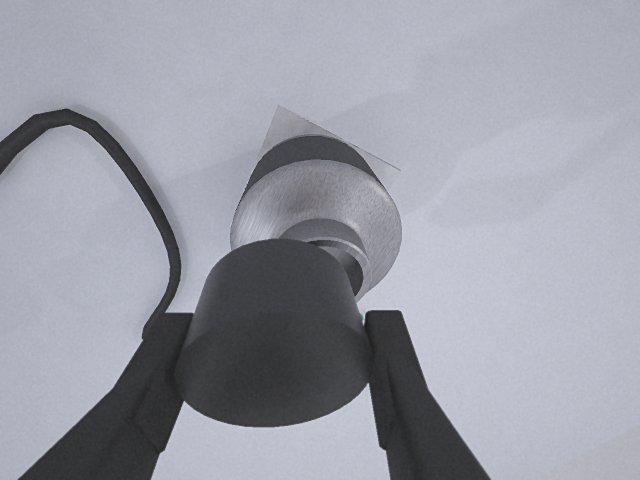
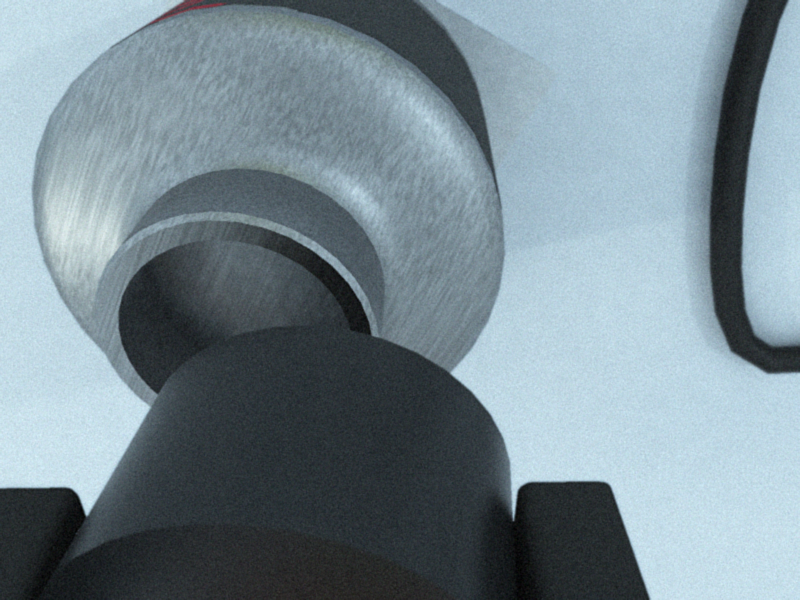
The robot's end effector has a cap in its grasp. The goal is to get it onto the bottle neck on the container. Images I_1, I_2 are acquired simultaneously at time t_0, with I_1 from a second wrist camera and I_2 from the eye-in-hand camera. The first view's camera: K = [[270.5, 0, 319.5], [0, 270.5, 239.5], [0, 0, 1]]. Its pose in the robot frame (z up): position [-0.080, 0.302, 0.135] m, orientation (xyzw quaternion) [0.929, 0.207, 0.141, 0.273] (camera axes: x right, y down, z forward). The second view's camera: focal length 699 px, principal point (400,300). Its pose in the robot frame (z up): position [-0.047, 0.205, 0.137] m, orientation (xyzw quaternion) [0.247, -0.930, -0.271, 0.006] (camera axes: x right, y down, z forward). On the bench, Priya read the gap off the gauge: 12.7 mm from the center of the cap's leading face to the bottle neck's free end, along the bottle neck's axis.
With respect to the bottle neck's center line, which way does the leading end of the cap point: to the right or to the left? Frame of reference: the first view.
left
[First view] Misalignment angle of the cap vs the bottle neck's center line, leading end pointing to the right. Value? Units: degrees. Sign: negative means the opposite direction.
-3
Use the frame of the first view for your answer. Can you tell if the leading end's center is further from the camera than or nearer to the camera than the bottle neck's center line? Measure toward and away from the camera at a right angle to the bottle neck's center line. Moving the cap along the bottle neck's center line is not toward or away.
nearer
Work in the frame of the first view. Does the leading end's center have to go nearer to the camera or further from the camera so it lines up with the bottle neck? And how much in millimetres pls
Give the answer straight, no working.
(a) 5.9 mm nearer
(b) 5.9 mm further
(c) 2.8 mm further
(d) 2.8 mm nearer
b
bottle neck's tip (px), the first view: (321,281)
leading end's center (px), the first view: (279,298)
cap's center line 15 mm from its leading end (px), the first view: (279,350)
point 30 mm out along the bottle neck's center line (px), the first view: (331,375)
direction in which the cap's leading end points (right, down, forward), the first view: [-0.12, -0.53, 0.84]
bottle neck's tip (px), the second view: (236,343)
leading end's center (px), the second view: (327,472)
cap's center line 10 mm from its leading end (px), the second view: (307,557)
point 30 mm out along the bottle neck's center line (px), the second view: (141,584)
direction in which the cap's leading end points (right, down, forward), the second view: [0.10, -0.54, 0.83]
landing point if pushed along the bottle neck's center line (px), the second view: (341,388)
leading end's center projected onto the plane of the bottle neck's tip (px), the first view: (282,267)
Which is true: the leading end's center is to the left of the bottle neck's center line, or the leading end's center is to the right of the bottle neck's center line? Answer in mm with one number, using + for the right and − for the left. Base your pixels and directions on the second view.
12.7
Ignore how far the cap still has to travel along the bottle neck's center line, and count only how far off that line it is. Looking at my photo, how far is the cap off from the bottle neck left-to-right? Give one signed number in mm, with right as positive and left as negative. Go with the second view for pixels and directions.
+12.7 mm
